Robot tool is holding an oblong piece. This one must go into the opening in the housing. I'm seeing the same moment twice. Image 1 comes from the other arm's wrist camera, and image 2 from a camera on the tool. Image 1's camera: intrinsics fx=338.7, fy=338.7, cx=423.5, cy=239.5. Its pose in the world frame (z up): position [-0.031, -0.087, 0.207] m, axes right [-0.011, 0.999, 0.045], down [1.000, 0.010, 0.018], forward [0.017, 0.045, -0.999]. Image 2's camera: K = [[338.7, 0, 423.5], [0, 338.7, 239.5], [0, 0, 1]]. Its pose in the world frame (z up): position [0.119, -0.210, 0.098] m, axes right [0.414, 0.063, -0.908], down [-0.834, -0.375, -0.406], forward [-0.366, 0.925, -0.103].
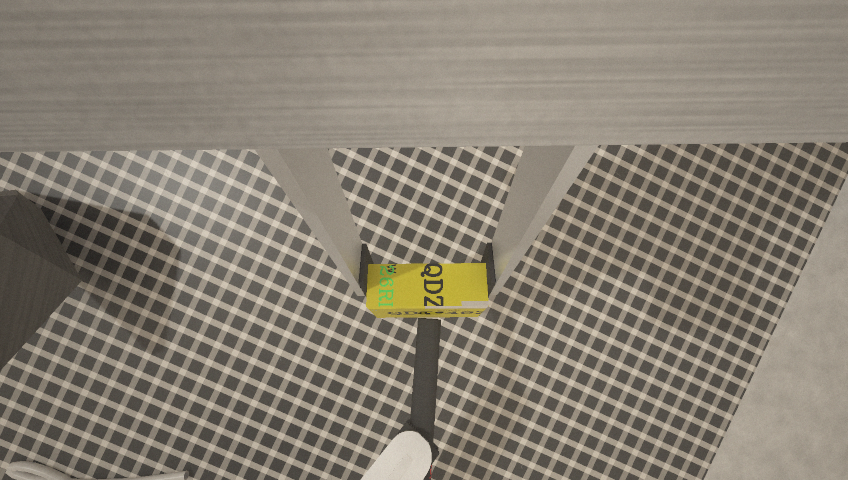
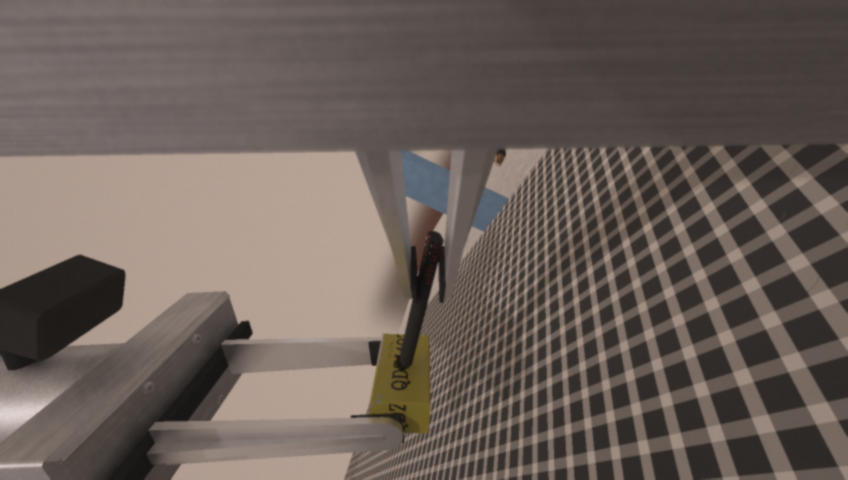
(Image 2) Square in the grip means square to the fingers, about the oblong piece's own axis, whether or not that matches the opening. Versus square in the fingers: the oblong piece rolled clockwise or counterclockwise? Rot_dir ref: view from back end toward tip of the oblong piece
Counterclockwise
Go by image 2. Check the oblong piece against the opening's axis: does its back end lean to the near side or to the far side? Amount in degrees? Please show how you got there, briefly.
If it were straight, the oblong piece would be seen about 48° from end-on
It's seen about 44° from end-on
Its back end leans 48 - 44 = 4° to the near side, so its tip points to the far side
Answer: 4° to the near side
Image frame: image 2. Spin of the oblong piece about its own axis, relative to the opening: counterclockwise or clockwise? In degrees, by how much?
12° counterclockwise
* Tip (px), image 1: (429, 318)
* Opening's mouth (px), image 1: (431, 313)
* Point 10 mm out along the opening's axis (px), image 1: (431, 337)
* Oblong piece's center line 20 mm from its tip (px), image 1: (426, 368)
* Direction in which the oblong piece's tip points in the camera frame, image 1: [0.08, -0.98, 0.21]
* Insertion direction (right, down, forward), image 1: [-0.01, -0.94, 0.35]
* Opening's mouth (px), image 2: (403, 361)
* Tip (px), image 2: (405, 359)
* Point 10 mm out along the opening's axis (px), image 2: (403, 345)
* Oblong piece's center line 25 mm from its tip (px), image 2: (415, 320)
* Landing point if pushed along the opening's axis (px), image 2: (405, 362)
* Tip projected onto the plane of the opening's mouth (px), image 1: (429, 313)
